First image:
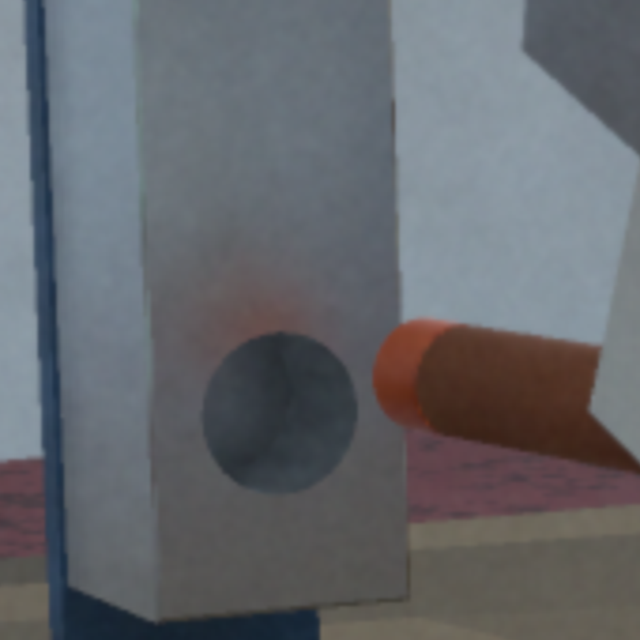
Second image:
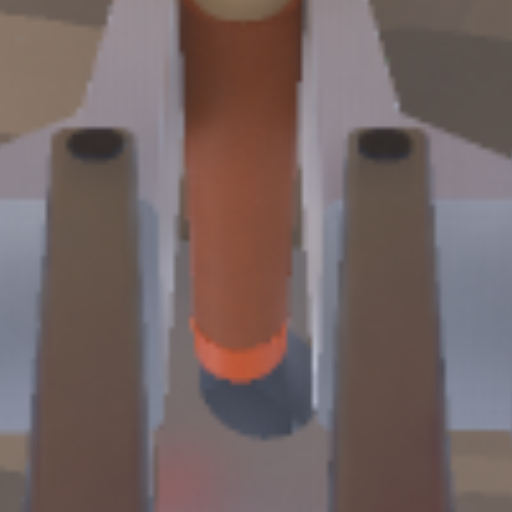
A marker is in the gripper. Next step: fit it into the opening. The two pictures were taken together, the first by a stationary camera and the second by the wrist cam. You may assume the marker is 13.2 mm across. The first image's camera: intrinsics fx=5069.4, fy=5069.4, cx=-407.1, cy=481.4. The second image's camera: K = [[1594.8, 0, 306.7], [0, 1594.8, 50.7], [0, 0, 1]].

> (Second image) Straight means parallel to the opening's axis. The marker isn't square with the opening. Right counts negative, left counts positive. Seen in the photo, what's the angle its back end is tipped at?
10°

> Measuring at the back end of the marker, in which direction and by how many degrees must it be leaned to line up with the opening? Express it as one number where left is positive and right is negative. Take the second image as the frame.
-10°

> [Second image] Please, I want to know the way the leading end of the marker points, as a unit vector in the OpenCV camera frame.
[-0.03, 0.61, 0.79]

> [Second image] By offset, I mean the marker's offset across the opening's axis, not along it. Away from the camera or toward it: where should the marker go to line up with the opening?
Away from it

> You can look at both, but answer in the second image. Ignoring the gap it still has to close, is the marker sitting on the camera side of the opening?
Yes

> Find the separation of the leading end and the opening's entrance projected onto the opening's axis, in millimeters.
25.8

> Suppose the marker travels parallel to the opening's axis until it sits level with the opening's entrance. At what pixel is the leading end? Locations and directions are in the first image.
[338, 354]

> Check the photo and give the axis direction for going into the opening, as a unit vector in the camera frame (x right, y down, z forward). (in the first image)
[-0.21, -0.11, 0.97]

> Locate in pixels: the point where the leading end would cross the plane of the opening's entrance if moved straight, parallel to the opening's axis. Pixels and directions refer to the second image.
[211, 415]

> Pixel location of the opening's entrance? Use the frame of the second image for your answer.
[261, 378]

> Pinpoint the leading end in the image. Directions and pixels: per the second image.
[240, 341]

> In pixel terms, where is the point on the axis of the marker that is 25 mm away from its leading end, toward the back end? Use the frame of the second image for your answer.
[240, 251]

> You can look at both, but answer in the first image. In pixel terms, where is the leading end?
[417, 373]

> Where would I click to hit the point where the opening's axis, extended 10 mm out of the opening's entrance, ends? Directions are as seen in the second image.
[273, 351]

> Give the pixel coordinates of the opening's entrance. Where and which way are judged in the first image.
[279, 413]
